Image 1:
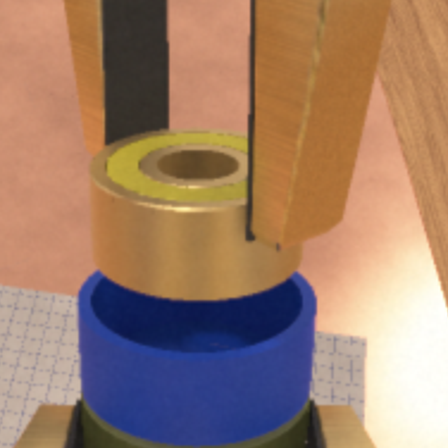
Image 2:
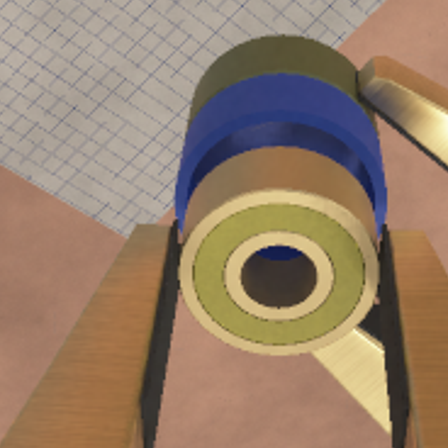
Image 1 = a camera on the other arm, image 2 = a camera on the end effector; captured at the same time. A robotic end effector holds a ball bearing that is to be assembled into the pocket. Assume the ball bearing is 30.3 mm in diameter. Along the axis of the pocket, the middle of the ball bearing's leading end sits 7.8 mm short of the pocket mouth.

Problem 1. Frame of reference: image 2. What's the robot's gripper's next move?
It's lined up and straight, so slide it straight in.
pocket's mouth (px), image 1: (196, 297)
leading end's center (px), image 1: (197, 249)
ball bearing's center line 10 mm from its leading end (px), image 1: (197, 184)
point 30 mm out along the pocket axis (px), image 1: (198, 101)
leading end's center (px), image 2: (279, 230)
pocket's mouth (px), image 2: (280, 205)
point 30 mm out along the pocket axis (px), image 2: (278, 314)
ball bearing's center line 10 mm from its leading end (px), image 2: (279, 266)
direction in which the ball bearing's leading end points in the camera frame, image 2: [0.05, -0.38, 0.92]
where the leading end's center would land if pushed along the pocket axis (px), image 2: (280, 205)
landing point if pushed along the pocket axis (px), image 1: (196, 297)
